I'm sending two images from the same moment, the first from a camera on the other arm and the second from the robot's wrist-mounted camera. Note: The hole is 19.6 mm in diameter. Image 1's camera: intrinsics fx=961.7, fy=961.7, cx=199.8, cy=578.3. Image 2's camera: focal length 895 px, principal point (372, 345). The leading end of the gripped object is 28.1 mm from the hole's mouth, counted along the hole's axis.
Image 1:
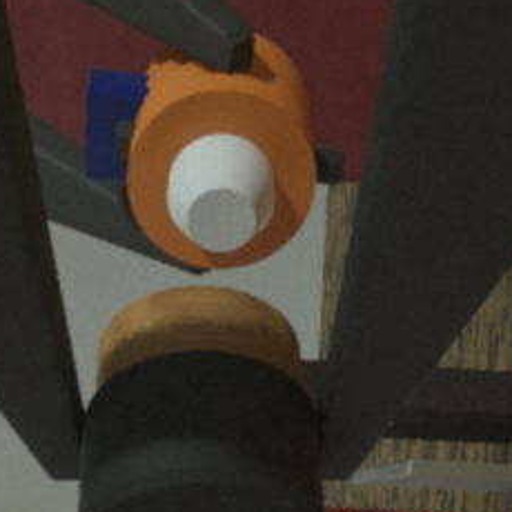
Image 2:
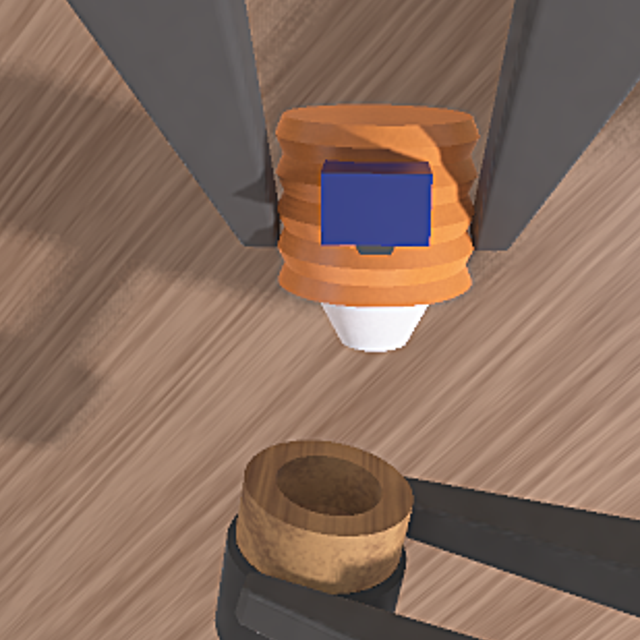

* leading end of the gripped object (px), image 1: (221, 221)
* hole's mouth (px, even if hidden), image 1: (199, 361)
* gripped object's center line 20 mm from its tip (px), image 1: (221, 160)
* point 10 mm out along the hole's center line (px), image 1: (198, 313)
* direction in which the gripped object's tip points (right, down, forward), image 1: [-0.02, 0.78, -0.63]
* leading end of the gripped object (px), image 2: (373, 339)
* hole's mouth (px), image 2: (329, 484)
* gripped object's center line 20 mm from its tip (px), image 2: (375, 226)
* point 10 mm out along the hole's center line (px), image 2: (338, 436)
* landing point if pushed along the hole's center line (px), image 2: (346, 476)
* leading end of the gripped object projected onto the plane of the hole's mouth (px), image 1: (225, 349)
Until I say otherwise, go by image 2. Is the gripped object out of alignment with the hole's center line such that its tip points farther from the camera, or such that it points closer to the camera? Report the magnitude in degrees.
2° closer
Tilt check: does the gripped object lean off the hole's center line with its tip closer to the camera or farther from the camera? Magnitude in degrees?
2° closer
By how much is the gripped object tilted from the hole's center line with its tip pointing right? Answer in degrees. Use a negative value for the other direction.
10
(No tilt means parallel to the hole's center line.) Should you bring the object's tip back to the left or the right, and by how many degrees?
The left, 10°
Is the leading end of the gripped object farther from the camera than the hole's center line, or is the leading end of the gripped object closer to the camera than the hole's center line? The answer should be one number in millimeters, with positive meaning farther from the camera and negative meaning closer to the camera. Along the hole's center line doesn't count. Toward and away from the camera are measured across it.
3.9
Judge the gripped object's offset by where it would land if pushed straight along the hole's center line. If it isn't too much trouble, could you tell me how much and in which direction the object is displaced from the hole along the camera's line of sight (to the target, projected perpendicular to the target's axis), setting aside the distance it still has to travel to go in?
3.9 mm away from the camera
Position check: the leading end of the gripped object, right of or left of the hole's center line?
right
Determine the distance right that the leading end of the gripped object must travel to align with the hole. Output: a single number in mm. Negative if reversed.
-2.7
